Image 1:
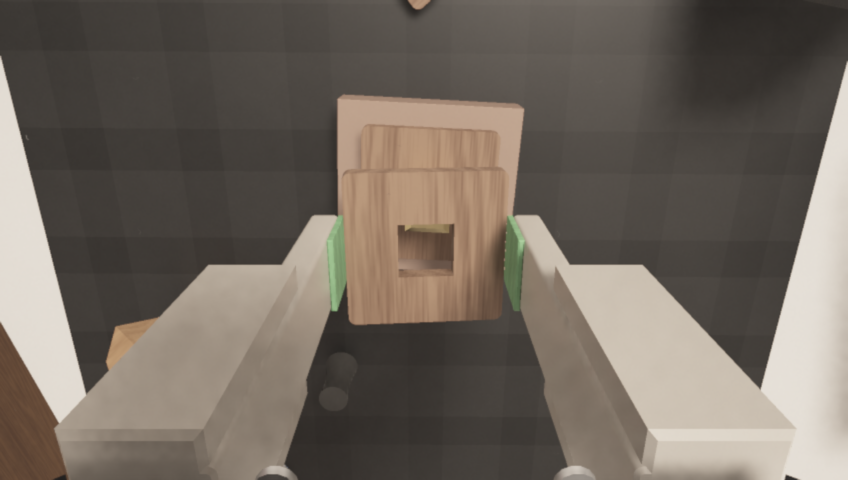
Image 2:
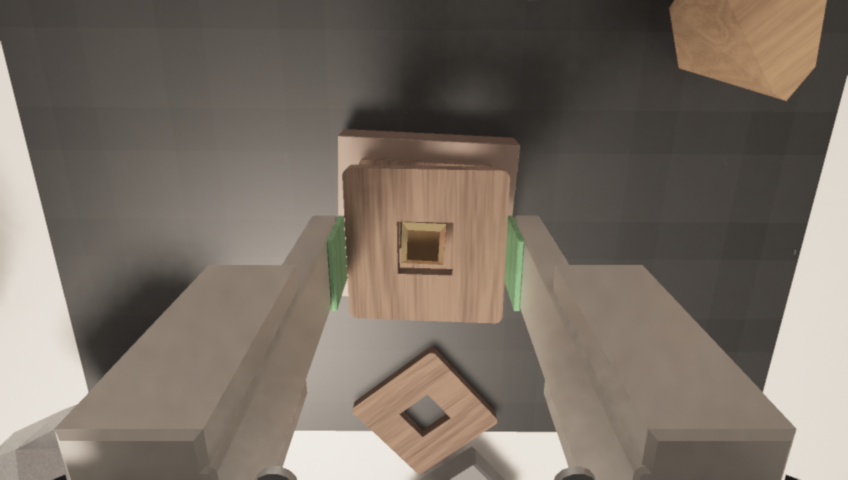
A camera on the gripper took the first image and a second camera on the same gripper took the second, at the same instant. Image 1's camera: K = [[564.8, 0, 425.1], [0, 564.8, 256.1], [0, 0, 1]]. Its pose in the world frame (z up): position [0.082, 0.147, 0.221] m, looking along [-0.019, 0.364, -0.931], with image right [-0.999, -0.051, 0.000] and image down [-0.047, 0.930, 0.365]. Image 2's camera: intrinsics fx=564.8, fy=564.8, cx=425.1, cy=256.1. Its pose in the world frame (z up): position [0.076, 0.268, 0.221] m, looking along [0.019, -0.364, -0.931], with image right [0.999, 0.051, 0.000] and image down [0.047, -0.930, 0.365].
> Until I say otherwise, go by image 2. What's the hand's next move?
Swing the gripped collar's back end 5° right, pivoting on its leading end. Turn it 3° clockwise, as seen from its back end. Move the gripped collar 1.1 mm left and 6.2 mm to the far side. Then push it straight on.
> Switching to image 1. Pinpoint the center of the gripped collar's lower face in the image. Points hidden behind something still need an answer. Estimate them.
[424, 244]
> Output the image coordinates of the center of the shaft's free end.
[428, 212]
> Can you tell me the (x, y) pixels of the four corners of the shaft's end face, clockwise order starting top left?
[412, 195], [445, 197], [443, 229], [410, 227]
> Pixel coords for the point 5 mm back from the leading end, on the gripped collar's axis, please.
[425, 250]
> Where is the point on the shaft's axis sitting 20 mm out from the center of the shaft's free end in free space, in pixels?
[428, 232]
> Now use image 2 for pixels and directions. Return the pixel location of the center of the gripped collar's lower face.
[426, 242]
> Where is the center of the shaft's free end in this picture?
[423, 245]
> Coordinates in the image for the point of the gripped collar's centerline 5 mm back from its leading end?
[425, 248]
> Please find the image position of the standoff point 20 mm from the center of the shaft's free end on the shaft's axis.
[422, 268]
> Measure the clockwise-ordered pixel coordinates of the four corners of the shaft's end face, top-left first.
[407, 229], [440, 231], [438, 261], [406, 260]
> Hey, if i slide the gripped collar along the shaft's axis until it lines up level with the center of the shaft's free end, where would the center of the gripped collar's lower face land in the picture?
[426, 228]
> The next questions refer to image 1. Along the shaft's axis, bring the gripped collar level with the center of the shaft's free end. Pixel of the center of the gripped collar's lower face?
[424, 230]
